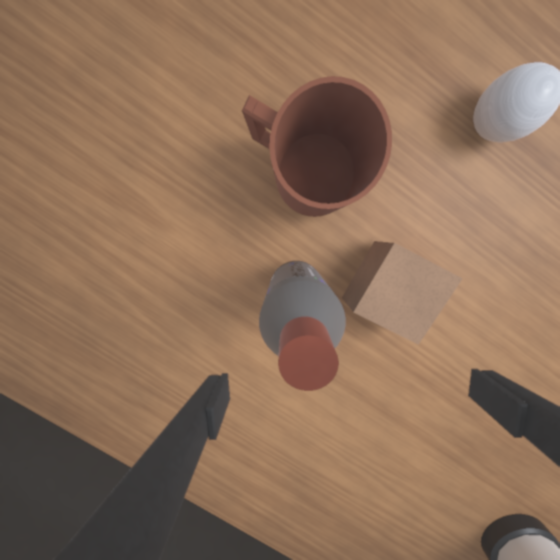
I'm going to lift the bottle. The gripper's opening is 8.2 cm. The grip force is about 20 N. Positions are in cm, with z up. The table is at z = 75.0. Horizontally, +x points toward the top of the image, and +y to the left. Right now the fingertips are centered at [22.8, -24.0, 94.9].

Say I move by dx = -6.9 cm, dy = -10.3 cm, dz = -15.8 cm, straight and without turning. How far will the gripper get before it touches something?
About 3.4 cm

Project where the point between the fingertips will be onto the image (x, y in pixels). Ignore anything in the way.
[407, 352]

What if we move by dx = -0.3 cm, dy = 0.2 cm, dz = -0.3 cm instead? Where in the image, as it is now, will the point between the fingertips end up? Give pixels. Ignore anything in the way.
[338, 385]

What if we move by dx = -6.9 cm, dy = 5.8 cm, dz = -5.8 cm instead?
[229, 424]
